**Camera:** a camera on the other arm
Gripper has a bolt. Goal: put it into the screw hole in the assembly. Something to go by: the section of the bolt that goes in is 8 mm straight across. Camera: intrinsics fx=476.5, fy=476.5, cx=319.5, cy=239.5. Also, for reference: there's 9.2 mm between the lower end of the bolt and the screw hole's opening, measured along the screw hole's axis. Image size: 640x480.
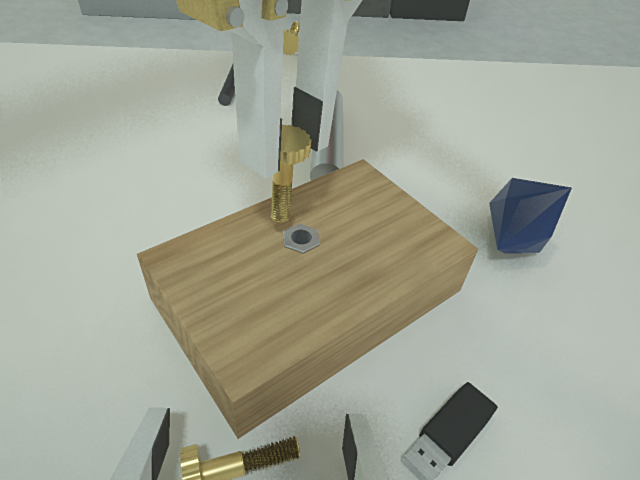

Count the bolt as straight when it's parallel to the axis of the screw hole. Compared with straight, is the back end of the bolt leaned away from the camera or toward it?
Away from the camera

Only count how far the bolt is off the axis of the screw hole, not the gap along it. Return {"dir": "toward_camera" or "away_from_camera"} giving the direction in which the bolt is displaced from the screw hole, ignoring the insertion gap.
{"dir": "away_from_camera"}

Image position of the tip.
(280, 216)

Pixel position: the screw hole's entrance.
(301, 236)

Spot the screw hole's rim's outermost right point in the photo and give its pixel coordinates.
(311, 237)

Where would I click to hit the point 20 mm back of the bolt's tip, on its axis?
(282, 177)

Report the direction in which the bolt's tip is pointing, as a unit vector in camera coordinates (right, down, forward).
[-0.10, 0.73, 0.68]

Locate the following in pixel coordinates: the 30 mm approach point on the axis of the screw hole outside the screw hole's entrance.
(304, 181)

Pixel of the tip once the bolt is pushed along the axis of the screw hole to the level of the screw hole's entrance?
(280, 232)

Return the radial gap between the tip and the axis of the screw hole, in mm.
9
